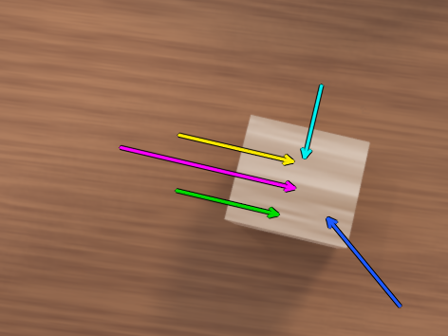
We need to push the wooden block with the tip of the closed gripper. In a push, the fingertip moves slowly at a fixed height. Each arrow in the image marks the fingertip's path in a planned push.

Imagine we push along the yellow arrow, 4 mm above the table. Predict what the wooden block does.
It slides, and turns clockwise by about 35° (seen from above).
